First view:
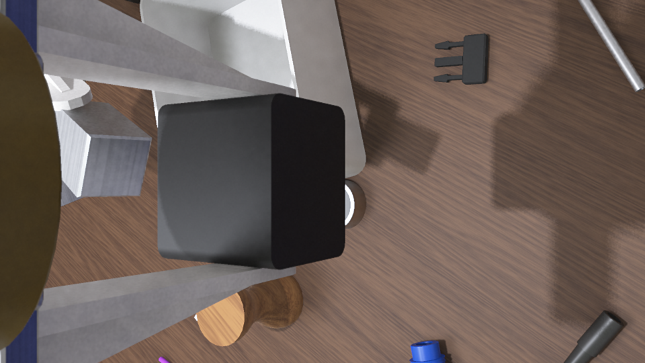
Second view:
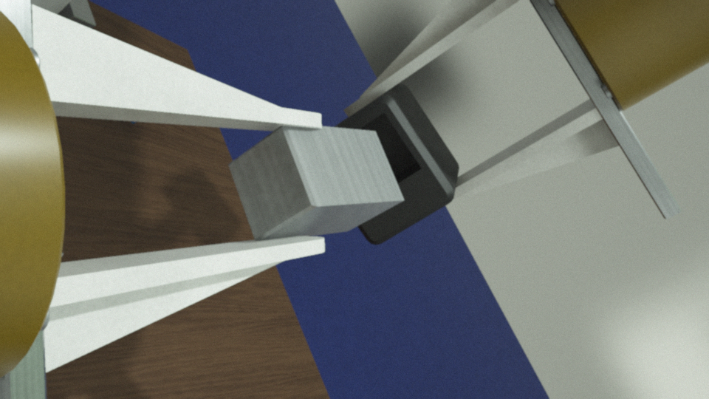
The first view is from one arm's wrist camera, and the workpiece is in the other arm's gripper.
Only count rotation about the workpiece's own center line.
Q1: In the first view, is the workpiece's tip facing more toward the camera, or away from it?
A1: toward
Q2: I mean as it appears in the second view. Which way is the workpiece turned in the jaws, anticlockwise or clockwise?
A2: anticlockwise
